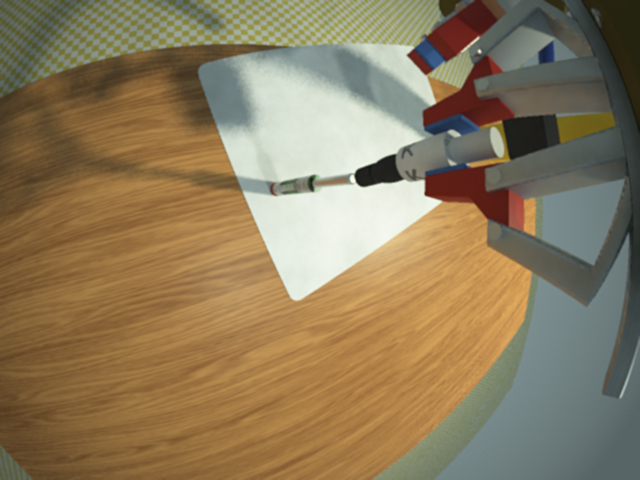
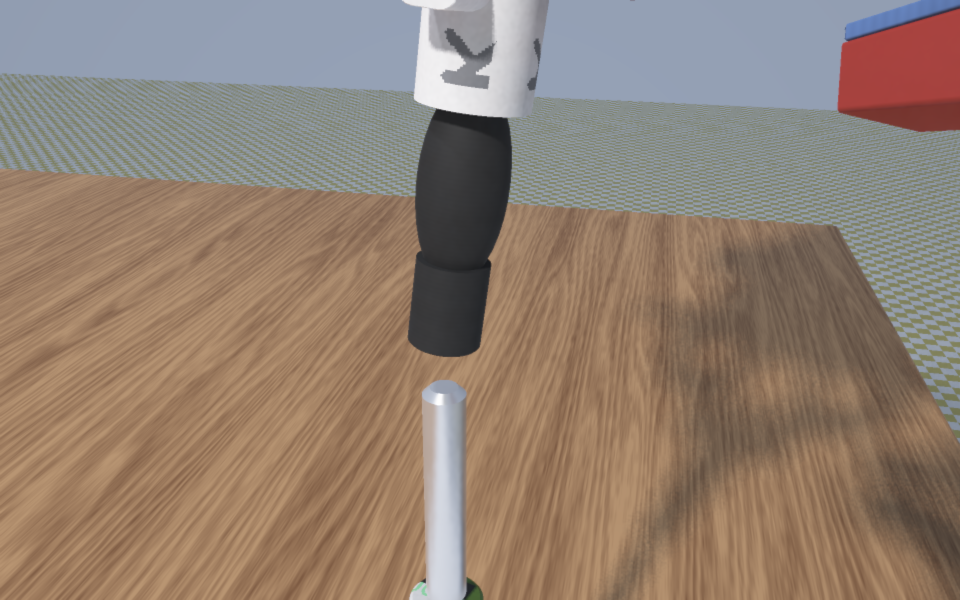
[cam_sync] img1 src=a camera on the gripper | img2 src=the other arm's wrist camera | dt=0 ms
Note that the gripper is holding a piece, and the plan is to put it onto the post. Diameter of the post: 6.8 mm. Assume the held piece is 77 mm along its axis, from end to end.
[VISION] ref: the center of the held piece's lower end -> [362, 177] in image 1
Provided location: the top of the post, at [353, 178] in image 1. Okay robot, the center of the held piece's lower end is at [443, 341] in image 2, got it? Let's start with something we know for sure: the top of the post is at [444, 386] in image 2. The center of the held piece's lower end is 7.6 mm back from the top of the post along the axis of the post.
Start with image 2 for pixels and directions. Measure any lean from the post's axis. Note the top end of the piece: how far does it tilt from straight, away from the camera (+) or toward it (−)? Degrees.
2°
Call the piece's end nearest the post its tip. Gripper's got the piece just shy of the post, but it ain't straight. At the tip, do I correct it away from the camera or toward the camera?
Away
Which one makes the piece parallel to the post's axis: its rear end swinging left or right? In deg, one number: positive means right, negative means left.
-7
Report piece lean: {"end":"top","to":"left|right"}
{"end":"top","to":"right"}
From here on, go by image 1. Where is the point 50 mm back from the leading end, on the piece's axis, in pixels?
[436, 156]
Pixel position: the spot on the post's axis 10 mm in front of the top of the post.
[365, 177]
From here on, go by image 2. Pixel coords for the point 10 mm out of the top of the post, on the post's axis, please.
[443, 327]
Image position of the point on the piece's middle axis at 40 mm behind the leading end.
[477, 66]
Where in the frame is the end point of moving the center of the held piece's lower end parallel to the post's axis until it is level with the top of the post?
[444, 386]
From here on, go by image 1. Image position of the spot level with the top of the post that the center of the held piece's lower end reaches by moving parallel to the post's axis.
[353, 178]
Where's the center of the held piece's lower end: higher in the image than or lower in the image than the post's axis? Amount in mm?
higher, 0.1 mm
